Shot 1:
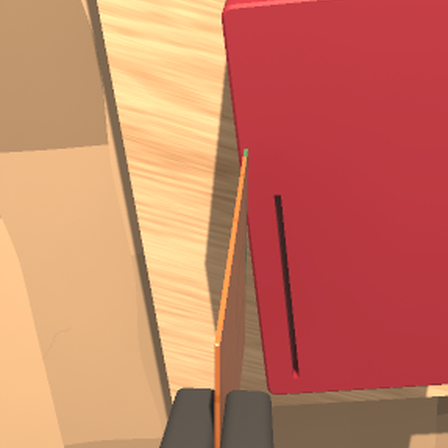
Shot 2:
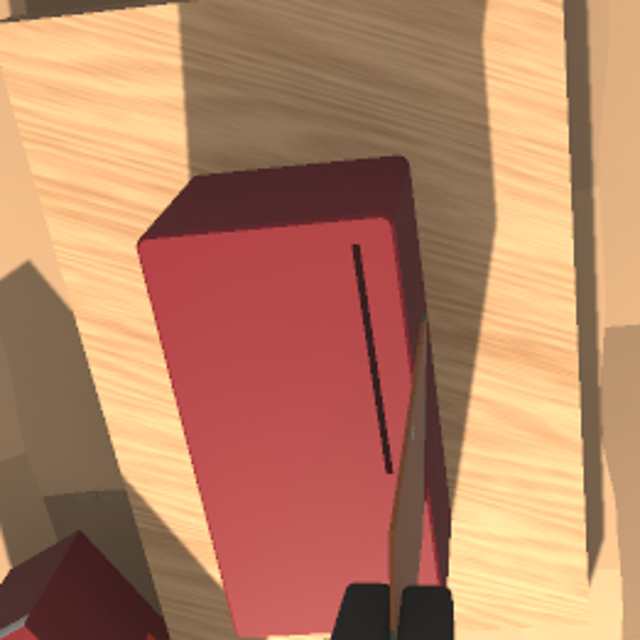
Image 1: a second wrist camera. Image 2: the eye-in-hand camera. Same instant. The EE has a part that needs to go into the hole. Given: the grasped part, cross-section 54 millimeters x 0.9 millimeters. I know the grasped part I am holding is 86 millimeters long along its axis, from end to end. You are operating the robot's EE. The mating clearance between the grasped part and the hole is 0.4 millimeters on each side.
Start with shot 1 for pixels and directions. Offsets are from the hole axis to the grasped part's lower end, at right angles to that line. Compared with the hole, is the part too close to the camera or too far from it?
Too close
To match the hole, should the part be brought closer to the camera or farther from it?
Farther
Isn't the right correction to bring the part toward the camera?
No
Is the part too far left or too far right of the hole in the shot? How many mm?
Left, 11.8 mm
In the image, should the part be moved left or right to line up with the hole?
Right
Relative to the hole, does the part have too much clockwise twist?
Yes.
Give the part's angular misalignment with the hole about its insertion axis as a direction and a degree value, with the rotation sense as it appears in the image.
clockwise 7 deg
